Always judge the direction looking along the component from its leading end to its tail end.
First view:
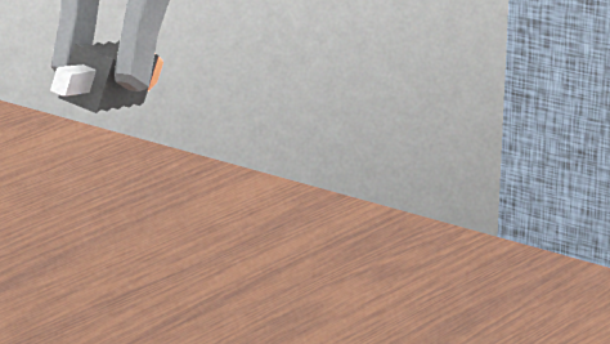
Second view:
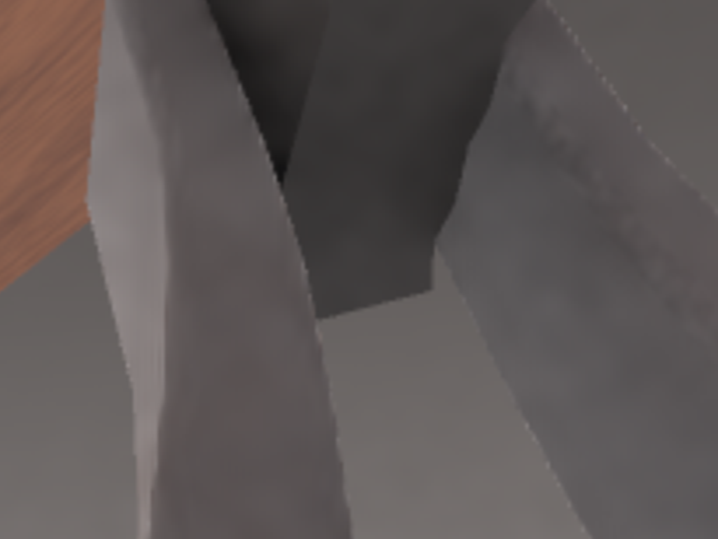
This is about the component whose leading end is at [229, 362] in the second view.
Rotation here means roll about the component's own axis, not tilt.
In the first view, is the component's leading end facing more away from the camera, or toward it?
Toward
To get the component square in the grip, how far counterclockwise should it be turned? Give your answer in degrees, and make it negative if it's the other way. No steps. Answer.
15
